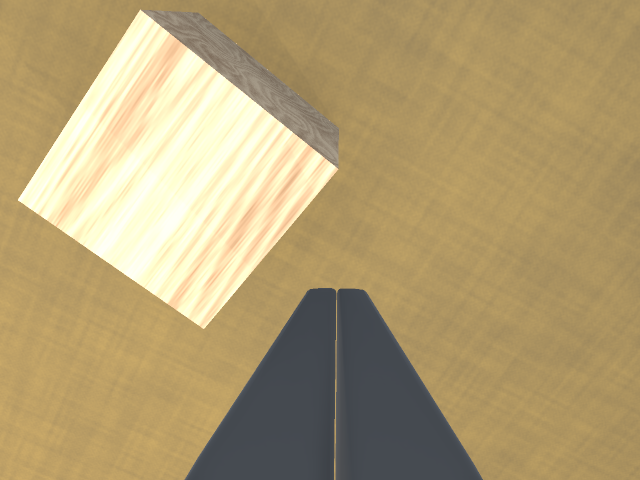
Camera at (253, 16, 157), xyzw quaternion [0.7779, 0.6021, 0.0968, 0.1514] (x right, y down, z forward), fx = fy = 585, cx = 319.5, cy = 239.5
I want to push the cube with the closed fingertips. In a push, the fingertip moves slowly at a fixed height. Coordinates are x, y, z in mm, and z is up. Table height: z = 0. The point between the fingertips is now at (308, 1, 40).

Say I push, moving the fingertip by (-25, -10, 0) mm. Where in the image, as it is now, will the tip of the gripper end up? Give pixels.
(260, 203)

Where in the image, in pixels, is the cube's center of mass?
(200, 159)

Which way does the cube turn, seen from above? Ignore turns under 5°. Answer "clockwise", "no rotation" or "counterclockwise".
counterclockwise
